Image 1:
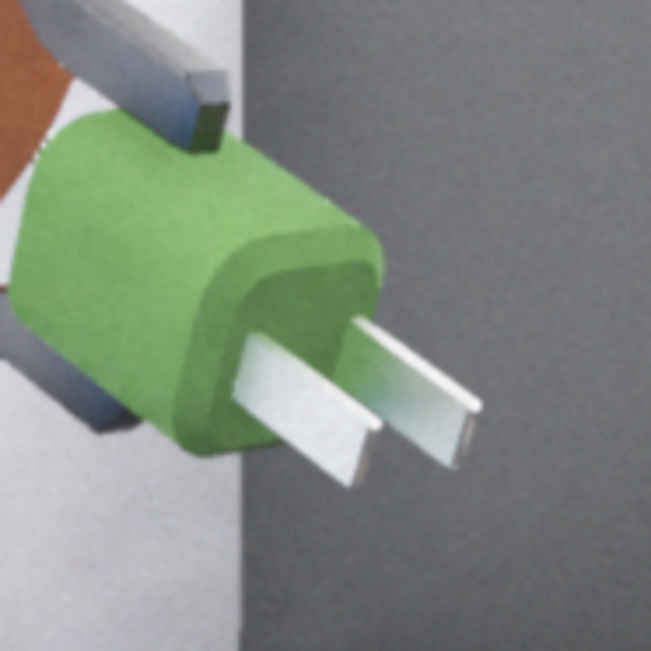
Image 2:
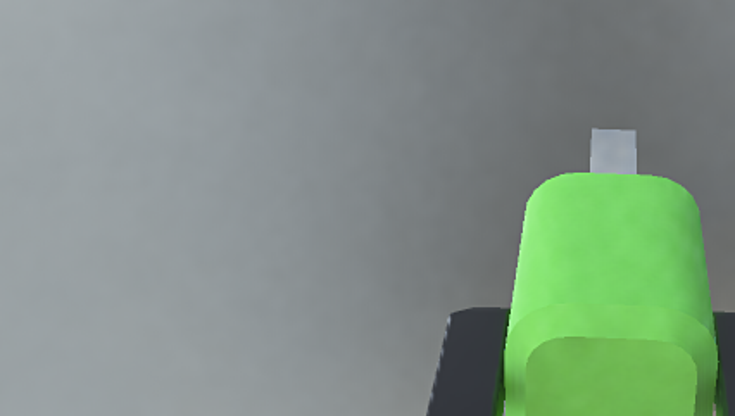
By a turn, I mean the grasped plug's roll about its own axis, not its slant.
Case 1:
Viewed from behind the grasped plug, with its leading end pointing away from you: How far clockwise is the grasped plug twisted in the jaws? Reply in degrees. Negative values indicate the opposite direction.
+2
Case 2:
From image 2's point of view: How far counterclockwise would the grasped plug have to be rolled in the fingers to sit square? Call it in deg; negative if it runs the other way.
+2
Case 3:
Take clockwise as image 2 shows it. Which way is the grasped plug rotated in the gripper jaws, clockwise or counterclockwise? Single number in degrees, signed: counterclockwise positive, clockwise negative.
-2
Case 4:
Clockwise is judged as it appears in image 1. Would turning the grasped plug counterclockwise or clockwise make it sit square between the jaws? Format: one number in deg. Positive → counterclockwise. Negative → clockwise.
-2
